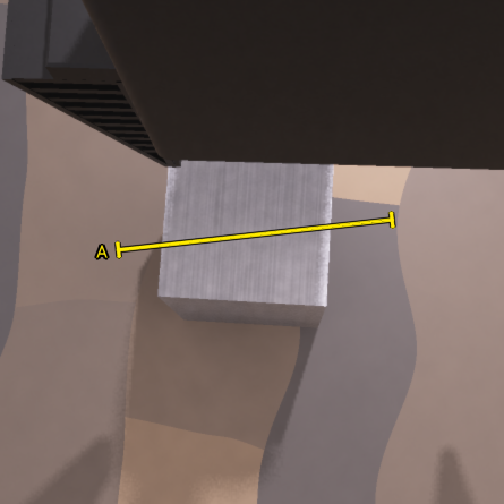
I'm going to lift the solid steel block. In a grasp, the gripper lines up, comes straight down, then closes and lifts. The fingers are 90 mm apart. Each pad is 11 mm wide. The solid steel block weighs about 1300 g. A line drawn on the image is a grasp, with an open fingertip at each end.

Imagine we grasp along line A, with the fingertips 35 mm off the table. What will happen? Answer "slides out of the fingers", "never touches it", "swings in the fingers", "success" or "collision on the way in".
success
